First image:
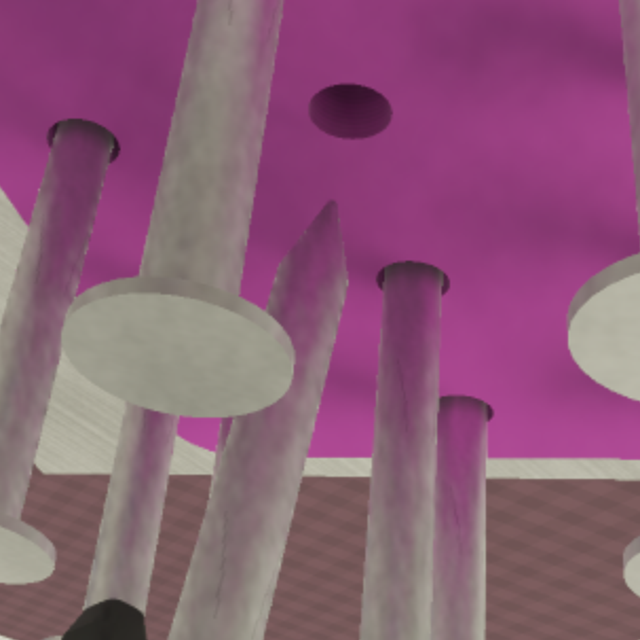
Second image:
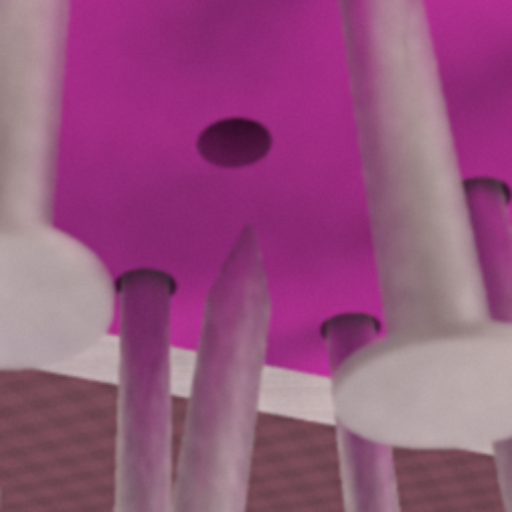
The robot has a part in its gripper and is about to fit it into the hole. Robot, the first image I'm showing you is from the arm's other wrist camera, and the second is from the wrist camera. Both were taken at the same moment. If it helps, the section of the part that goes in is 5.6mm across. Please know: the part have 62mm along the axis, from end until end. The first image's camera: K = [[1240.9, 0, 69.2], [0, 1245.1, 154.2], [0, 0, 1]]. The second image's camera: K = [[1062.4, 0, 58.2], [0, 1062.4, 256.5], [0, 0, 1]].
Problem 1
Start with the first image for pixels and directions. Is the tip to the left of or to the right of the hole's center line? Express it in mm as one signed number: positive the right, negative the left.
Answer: -0.7

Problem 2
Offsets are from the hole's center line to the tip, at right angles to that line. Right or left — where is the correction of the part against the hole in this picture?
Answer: Right

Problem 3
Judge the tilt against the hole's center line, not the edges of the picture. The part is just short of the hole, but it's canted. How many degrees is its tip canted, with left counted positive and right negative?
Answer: -6°

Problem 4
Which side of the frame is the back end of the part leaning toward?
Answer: Left

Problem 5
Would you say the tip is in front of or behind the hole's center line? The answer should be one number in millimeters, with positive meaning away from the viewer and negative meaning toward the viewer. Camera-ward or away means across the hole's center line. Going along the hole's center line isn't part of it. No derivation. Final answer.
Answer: 2.1

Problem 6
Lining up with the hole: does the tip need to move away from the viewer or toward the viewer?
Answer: Toward

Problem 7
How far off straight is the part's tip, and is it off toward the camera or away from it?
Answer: 7°, away from the camera

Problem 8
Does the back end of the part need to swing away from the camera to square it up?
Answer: Yes

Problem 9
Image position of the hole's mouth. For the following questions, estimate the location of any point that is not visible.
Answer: (349, 112)

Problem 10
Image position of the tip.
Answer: (332, 203)

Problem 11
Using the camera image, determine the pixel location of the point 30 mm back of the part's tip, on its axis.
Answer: (249, 511)

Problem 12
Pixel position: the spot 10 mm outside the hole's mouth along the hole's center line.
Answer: (340, 203)

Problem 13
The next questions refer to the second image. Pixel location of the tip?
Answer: (249, 225)

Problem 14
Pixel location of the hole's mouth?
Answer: (234, 143)

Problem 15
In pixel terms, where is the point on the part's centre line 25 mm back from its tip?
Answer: (212, 474)

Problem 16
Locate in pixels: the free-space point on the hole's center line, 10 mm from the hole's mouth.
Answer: (238, 226)

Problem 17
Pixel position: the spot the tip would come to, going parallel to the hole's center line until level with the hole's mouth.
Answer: (245, 155)

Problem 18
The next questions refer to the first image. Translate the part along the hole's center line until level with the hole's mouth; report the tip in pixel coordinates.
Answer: (340, 127)
